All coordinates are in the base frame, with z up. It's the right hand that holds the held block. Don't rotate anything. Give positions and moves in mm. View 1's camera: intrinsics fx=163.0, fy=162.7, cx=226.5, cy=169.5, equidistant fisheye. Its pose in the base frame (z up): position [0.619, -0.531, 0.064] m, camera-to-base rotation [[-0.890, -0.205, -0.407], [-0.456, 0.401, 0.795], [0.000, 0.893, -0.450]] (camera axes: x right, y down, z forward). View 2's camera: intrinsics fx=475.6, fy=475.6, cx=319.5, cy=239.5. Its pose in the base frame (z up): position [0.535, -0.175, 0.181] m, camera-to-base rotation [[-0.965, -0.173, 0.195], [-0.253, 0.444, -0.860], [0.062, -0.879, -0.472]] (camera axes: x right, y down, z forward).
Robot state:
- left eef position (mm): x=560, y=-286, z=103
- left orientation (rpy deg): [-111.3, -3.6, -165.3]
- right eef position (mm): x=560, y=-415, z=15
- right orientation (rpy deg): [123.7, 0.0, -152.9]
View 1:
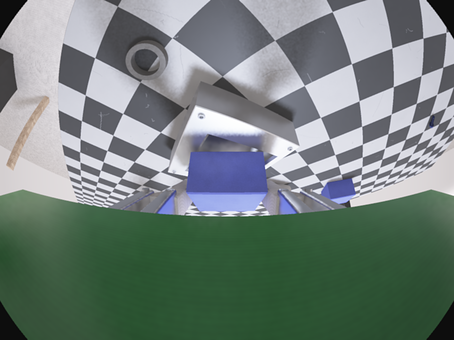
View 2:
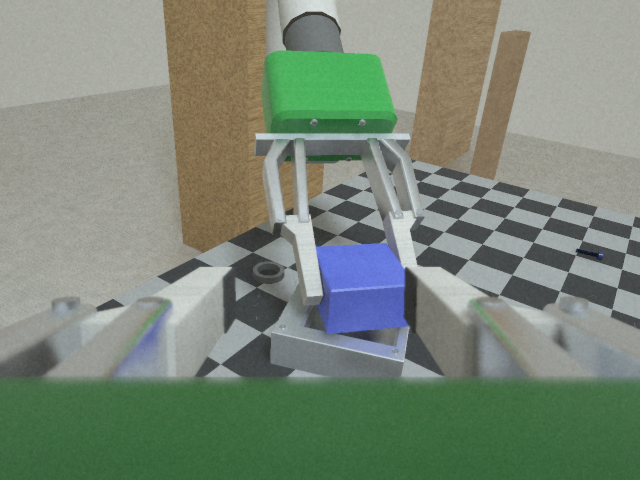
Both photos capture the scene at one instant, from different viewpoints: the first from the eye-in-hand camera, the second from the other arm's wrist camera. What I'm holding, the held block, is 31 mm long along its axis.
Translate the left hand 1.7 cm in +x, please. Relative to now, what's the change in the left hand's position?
x=17, y=0, z=0
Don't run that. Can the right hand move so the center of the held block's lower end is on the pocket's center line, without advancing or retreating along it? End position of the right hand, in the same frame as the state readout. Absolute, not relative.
x=560, y=-416, z=15
